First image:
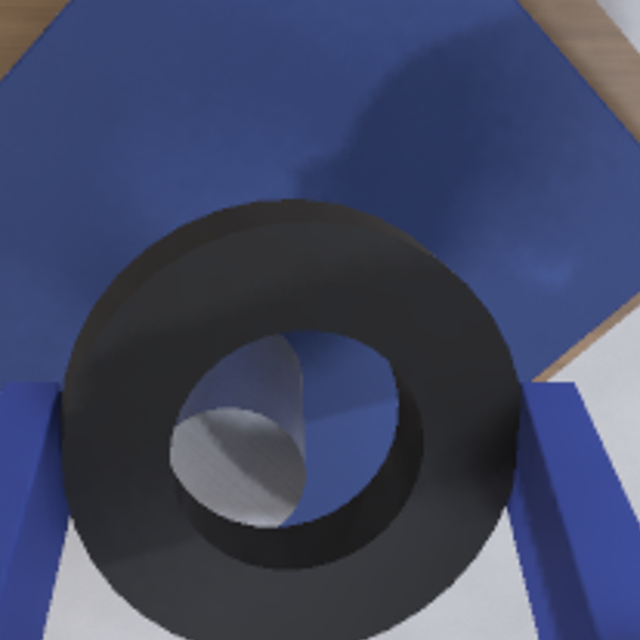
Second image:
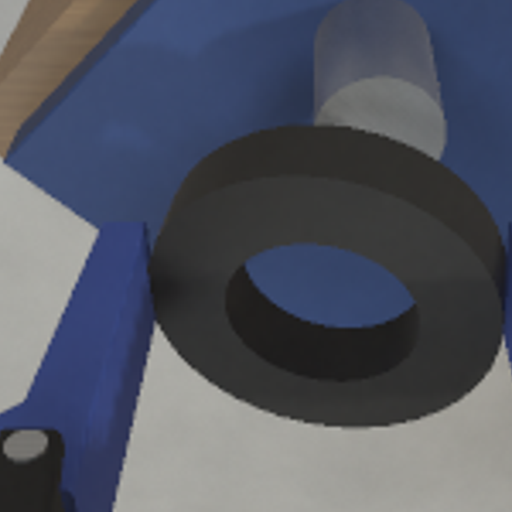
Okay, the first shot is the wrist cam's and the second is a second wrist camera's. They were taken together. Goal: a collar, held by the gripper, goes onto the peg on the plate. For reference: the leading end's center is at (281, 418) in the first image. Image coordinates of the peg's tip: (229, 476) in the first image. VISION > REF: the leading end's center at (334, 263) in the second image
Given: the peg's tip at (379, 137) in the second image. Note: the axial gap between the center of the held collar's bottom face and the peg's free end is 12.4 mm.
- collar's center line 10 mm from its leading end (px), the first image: (296, 449)
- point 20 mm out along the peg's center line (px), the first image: (224, 557)
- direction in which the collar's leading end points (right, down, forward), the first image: [-0.17, -0.40, 0.90]
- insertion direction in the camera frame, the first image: [0.00, -0.50, 0.87]
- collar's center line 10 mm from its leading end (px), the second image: (323, 308)
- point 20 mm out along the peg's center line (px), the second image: (385, 211)
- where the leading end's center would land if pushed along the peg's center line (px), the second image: (333, 217)
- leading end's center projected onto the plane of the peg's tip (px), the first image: (281, 374)
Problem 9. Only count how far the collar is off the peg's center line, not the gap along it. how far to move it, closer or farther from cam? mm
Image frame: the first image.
farther, 15.7 mm
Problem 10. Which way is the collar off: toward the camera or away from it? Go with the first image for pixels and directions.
Toward the camera, 15.7 mm.
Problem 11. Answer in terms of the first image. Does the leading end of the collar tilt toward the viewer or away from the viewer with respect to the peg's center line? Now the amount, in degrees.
6° away
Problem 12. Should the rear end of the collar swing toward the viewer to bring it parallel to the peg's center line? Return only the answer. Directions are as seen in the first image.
no
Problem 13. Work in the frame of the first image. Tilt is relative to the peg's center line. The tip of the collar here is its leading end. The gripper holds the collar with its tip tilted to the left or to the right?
The tip is tilted to the left.
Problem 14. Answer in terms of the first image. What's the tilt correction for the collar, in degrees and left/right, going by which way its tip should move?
9° right
